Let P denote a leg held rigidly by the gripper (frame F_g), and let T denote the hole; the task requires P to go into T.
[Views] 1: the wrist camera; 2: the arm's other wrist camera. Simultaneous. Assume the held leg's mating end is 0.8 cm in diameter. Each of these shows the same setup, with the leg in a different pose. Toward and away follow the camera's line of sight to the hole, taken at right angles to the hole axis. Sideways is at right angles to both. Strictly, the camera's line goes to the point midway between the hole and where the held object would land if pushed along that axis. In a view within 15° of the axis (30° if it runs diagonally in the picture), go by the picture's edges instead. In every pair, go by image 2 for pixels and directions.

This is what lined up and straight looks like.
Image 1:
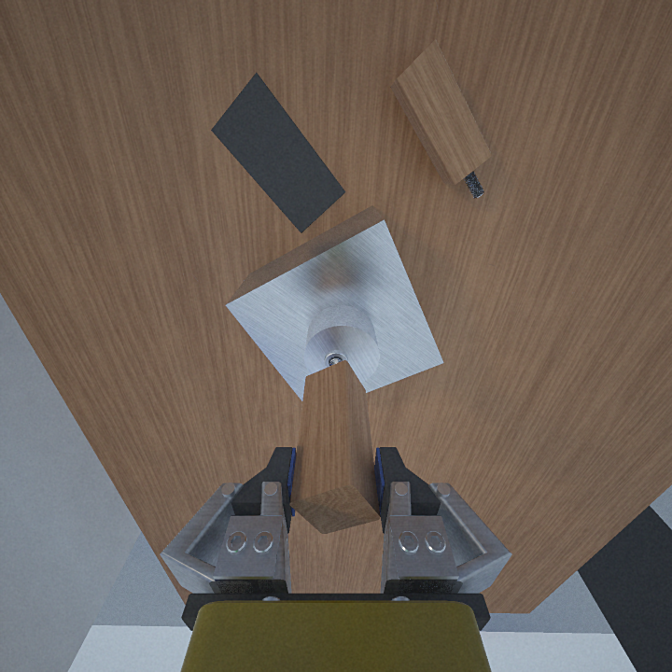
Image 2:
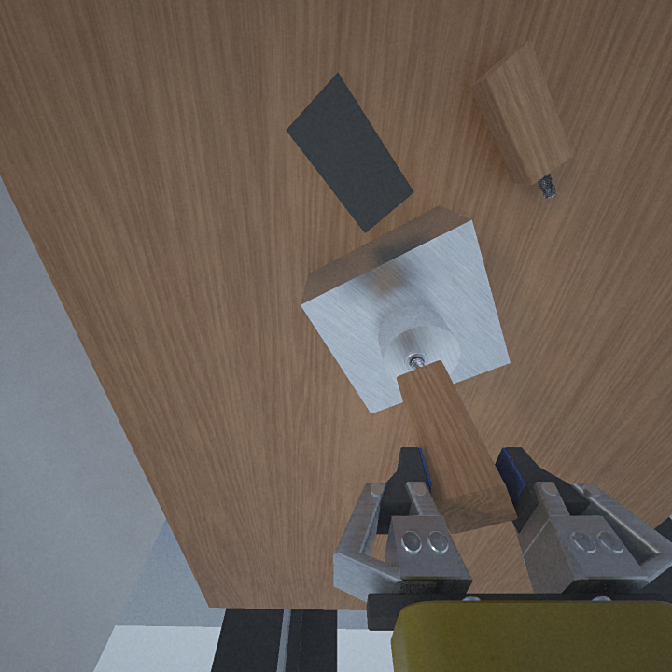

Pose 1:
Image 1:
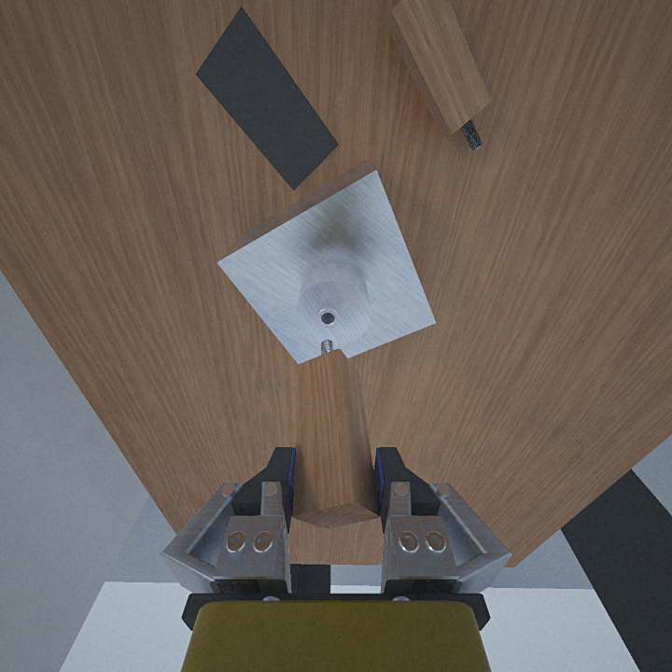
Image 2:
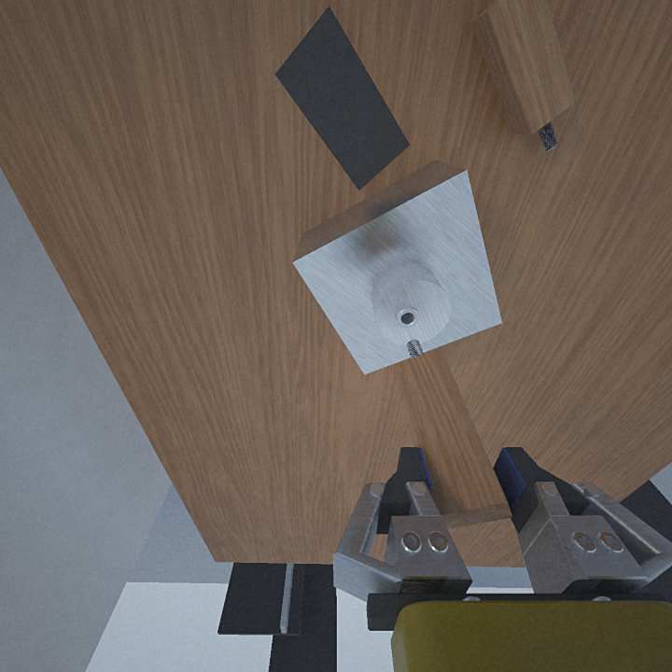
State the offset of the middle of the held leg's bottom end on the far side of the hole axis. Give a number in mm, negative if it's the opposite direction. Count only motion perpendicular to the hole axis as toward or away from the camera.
+5
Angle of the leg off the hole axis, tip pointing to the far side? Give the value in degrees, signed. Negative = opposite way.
-10
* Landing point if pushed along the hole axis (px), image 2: (406,325)
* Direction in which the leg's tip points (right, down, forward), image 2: [-0.07, -0.70, 0.71]

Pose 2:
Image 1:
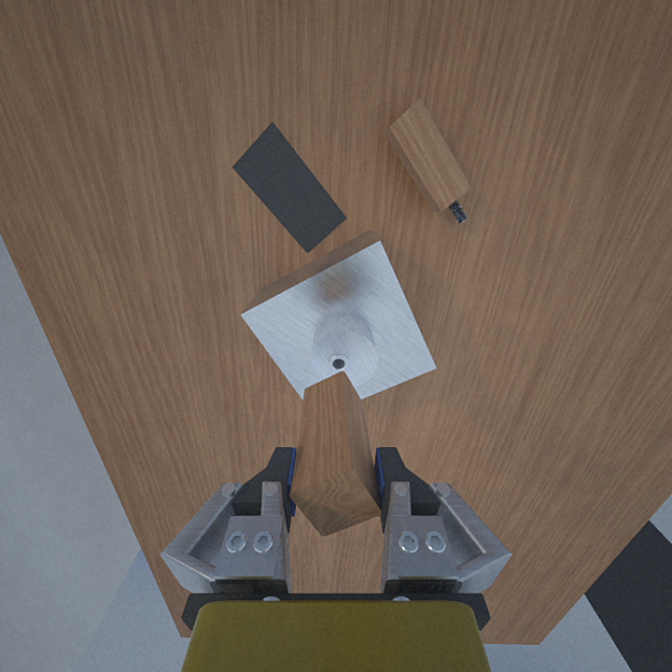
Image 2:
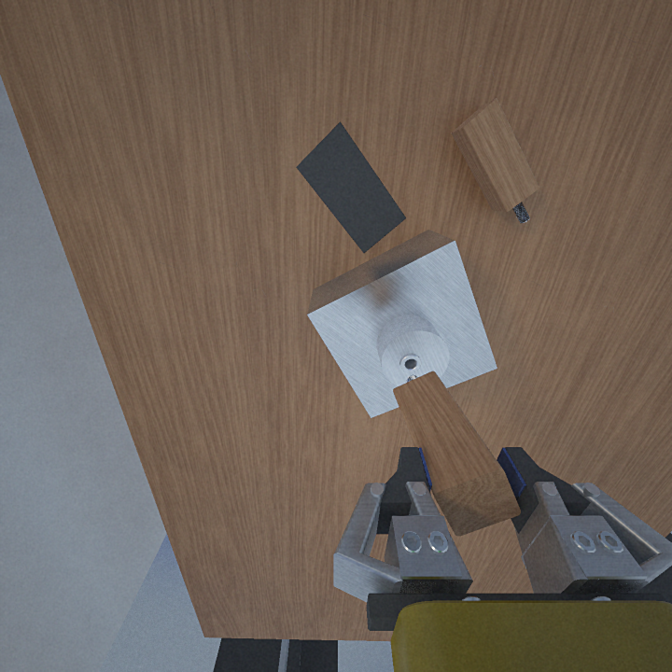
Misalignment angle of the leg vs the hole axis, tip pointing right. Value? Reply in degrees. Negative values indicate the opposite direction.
-3
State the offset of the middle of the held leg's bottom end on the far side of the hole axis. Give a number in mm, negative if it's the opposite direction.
-2
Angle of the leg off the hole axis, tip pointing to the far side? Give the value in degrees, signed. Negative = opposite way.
+5
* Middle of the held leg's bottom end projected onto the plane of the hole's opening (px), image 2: (406,364)
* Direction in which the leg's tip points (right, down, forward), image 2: [-0.02, -0.36, 0.93]

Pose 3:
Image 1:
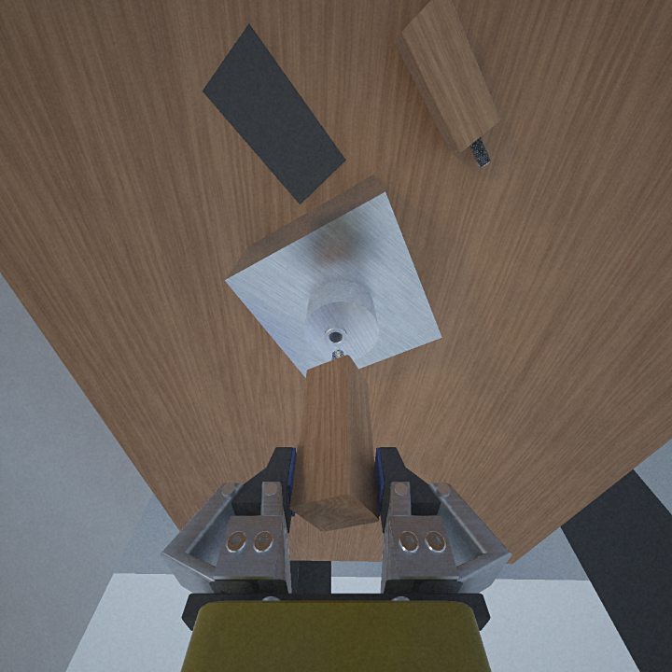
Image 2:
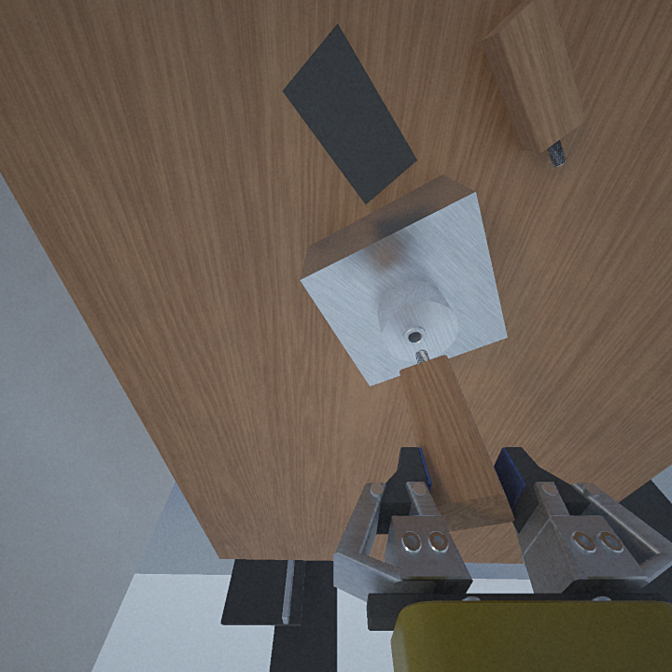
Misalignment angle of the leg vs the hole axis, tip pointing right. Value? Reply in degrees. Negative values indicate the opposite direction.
+1
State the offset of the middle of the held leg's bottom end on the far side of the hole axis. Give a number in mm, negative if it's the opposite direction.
+4
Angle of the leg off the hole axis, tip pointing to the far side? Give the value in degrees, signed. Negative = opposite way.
0
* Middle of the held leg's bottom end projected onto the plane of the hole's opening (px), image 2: (416,341)
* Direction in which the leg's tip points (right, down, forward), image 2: [0.02, -0.61, 0.79]

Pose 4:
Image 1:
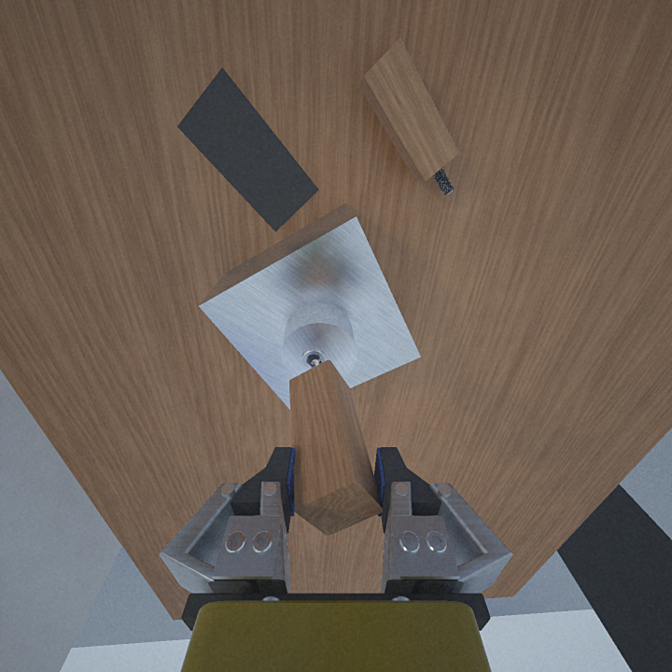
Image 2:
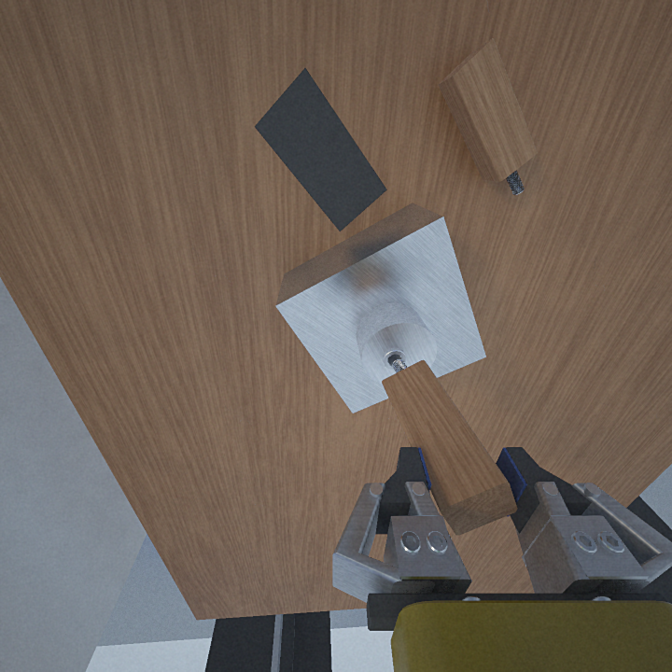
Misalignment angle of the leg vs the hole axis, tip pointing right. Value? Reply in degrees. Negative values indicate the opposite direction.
-5
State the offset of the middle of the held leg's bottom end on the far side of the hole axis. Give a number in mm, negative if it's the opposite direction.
+2
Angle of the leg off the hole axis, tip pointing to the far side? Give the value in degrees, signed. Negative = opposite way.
-2
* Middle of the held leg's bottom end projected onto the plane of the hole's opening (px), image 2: (397,361)
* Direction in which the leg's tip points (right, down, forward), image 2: [-0.15, -0.52, 0.84]
